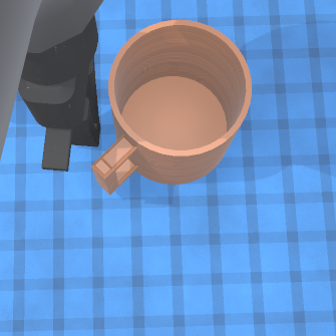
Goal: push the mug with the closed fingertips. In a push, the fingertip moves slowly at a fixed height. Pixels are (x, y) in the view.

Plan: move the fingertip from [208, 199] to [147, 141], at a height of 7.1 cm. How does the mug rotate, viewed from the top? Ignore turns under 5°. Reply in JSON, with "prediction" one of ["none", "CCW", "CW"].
{"prediction": "CW"}
